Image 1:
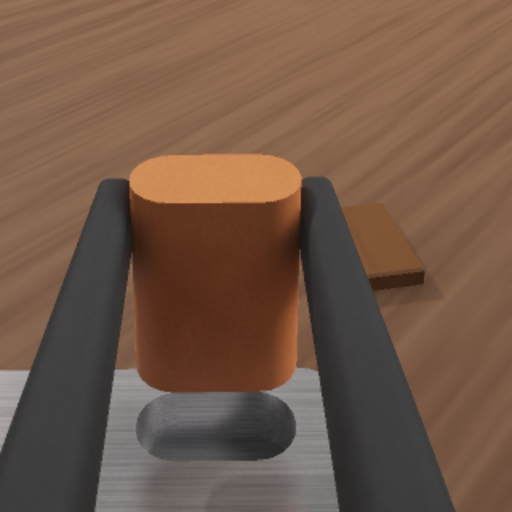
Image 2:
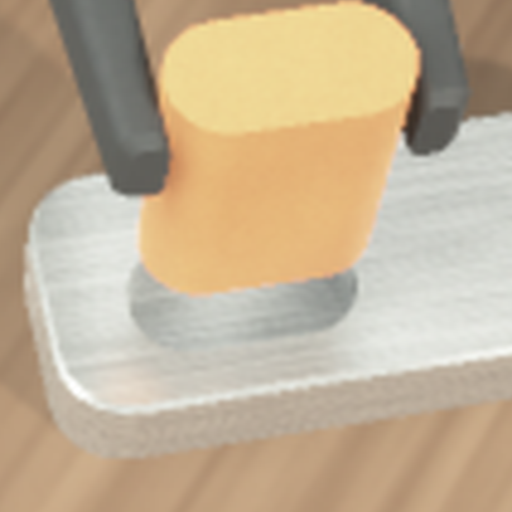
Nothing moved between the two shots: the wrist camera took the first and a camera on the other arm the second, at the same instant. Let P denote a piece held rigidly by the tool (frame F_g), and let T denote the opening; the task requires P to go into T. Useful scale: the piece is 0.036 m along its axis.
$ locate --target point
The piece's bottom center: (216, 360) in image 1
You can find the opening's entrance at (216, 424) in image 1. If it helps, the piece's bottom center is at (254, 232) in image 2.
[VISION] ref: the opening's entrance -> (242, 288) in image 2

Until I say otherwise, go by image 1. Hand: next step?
It's lined up and straight, so guide it straight in.
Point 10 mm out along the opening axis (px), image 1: (215, 378)
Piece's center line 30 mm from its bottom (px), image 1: (215, 207)
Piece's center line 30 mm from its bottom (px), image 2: (284, 95)
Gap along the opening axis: 13.8 mm
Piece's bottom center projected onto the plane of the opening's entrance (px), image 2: (241, 288)
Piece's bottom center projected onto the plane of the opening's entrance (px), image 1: (216, 424)
